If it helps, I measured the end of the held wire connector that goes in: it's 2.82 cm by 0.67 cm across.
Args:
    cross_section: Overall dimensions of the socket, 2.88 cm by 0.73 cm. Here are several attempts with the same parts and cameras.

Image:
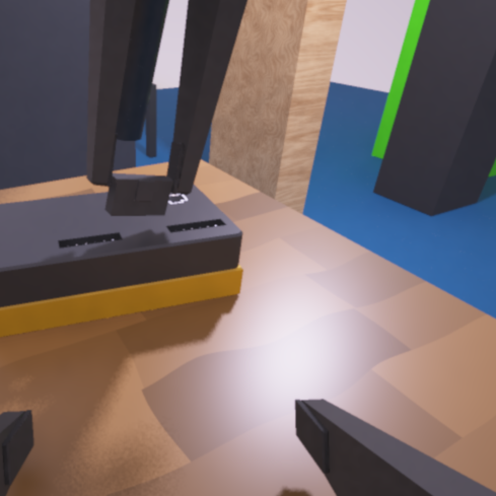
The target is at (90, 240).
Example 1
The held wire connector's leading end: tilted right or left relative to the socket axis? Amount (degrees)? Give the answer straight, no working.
13° left
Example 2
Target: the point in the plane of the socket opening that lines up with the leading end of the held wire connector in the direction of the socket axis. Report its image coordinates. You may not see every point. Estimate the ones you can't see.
(135, 231)
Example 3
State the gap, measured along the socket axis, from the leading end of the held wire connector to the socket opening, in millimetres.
9.8

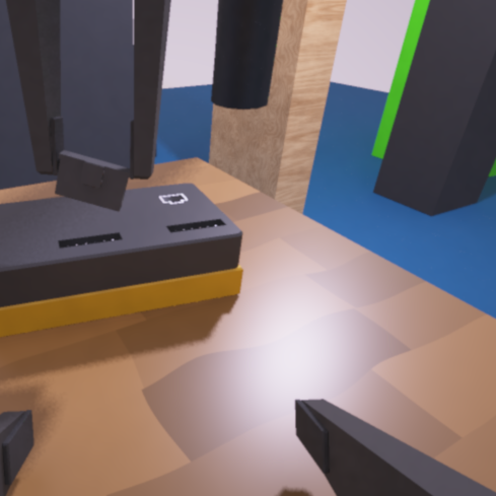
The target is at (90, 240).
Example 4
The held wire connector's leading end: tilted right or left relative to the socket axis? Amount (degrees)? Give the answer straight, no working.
15° left
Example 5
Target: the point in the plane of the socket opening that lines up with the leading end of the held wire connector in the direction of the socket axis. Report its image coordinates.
(92, 242)
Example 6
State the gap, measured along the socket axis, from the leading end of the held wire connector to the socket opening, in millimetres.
20.5

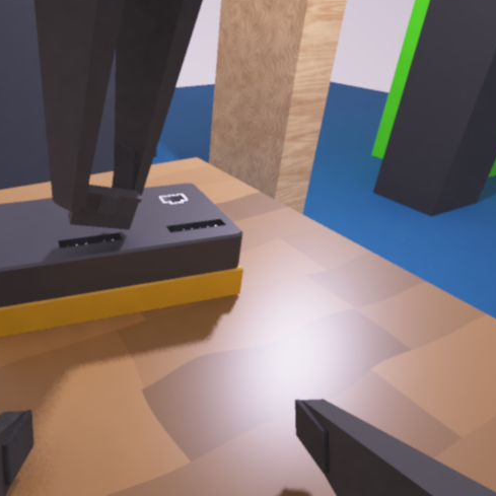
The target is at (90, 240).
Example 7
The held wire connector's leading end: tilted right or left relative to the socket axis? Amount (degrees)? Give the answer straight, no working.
17° left
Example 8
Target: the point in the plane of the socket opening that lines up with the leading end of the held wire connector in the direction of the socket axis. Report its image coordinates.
(99, 235)
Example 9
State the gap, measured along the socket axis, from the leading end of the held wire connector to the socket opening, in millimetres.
6.4

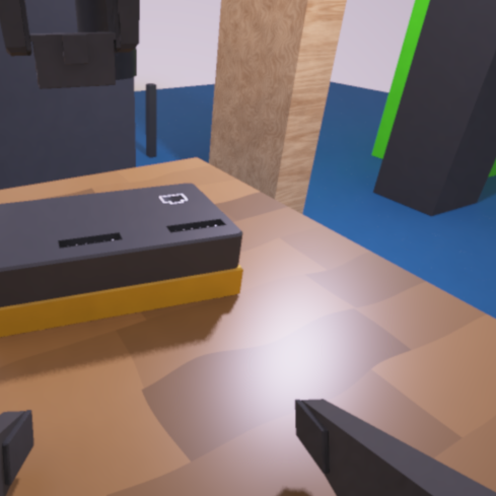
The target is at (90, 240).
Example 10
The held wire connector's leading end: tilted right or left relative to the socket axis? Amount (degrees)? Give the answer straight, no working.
0°
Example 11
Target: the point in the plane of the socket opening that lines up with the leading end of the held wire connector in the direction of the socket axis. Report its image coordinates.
(90, 240)
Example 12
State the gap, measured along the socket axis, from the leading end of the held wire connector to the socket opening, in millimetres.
66.3

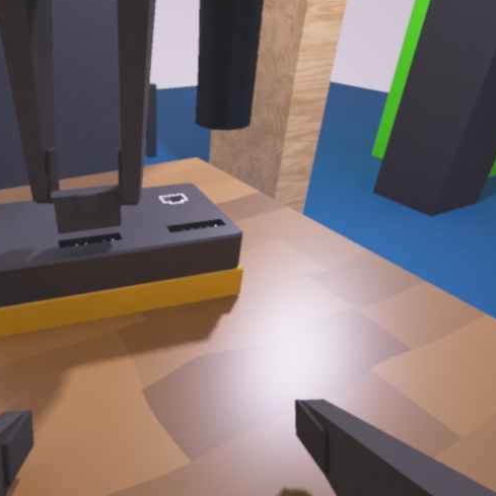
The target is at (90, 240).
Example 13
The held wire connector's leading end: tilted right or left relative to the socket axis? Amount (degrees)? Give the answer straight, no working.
0°
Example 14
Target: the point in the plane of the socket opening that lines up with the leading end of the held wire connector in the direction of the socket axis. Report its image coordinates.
(90, 240)
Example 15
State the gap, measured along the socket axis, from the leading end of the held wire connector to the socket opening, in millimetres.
6.8
